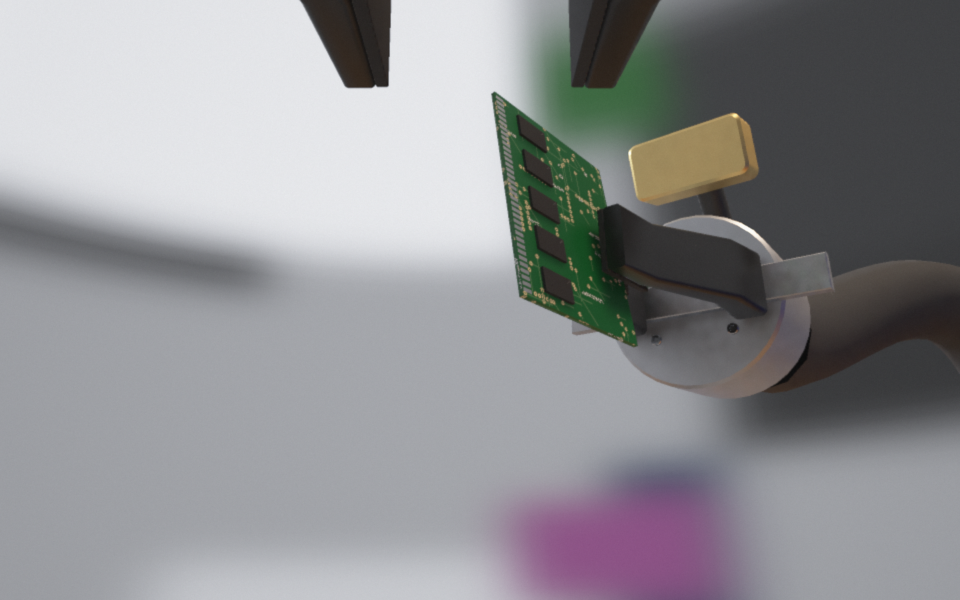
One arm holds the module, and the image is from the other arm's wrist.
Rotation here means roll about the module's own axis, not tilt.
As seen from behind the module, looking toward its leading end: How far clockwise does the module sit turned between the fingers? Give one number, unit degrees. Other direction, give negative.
10
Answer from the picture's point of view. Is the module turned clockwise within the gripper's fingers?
No
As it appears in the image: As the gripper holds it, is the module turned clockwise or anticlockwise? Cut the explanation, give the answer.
Anticlockwise
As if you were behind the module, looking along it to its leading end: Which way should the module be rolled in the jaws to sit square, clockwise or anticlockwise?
Anticlockwise
